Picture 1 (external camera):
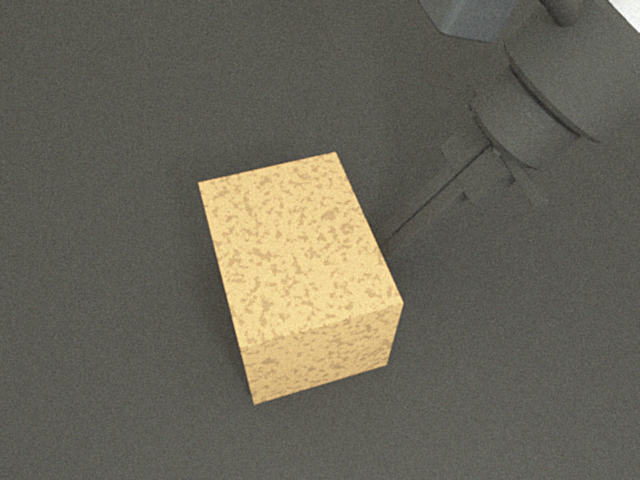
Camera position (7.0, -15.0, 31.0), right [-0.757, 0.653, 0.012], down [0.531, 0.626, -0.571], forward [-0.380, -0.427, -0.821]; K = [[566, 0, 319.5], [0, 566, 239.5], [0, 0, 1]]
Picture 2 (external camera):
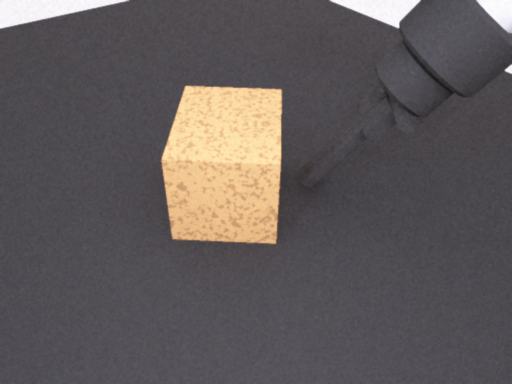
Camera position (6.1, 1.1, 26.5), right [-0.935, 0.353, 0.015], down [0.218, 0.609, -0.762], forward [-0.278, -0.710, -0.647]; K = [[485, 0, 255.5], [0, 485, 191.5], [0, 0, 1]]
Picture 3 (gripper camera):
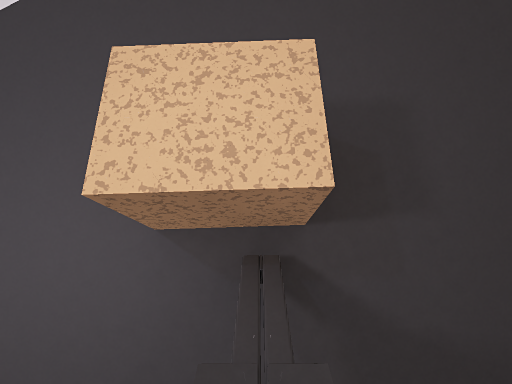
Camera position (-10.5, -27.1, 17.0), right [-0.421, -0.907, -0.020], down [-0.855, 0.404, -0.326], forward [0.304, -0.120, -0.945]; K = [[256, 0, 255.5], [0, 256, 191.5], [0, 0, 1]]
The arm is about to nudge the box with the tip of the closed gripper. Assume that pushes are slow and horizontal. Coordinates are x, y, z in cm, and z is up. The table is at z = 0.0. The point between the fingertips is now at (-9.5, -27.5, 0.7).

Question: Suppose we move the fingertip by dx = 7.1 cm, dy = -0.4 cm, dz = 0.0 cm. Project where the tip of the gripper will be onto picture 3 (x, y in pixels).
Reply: (223, 164)

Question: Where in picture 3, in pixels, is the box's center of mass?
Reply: (222, 148)

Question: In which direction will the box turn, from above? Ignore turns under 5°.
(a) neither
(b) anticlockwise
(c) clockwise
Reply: a
